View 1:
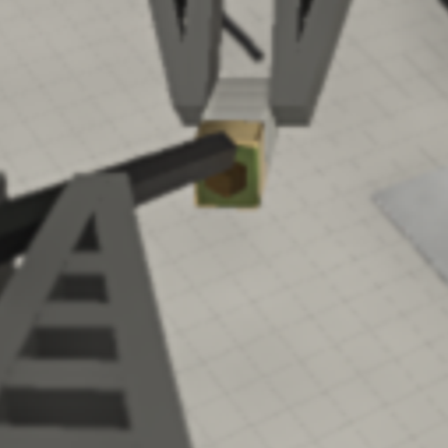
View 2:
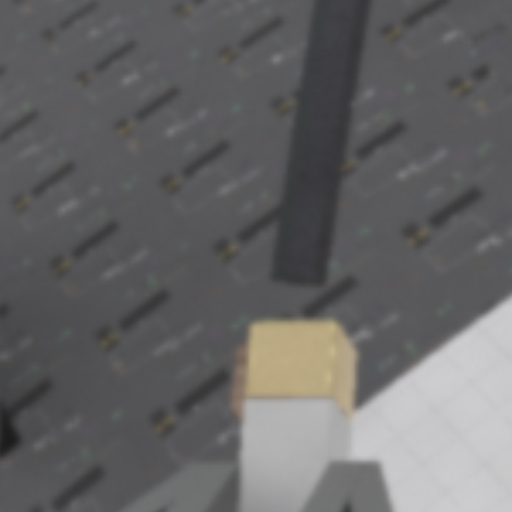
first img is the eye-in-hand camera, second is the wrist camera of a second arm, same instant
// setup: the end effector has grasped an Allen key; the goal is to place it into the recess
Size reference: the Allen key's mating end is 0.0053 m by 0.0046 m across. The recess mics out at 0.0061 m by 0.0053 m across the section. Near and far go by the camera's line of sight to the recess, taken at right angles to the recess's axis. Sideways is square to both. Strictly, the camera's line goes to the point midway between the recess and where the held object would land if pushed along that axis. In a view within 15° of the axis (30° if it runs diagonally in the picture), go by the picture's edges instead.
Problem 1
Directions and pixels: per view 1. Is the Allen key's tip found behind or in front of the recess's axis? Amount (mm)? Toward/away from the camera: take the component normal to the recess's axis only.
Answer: In front, 4 mm
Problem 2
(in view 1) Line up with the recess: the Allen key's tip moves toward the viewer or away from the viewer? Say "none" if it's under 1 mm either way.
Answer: Away
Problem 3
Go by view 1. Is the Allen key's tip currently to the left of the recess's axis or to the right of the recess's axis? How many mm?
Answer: Left, 2 mm
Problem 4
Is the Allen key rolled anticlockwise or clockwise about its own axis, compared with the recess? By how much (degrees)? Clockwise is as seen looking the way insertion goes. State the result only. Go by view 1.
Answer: Clockwise, 14°
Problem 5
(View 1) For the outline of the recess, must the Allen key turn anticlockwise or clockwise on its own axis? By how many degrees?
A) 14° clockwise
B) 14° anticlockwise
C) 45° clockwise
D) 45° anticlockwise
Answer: B
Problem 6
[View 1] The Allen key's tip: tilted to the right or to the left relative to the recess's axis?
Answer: Right
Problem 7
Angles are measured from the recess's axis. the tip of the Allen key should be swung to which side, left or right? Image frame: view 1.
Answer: left
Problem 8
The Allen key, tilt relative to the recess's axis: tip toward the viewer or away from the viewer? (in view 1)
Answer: Away
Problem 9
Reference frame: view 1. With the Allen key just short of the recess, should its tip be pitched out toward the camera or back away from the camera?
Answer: Out toward the camera
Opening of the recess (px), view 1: (225, 176)
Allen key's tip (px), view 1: (218, 151)
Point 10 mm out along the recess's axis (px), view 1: (214, 210)
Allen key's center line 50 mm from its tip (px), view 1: (65, 207)
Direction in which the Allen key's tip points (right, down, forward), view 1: [0.12, -0.17, 0.98]
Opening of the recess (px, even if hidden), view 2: (305, 335)
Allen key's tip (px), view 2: (297, 284)
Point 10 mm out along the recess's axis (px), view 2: (312, 239)
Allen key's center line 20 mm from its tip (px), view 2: (330, 74)
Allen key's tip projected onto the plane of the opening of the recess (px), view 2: (295, 318)
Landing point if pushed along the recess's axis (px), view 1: (222, 140)
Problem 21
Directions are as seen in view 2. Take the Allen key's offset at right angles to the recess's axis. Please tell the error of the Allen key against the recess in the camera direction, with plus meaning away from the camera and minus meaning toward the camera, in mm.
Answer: -5 mm
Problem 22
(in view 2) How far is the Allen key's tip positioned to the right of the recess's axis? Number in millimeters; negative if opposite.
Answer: -1
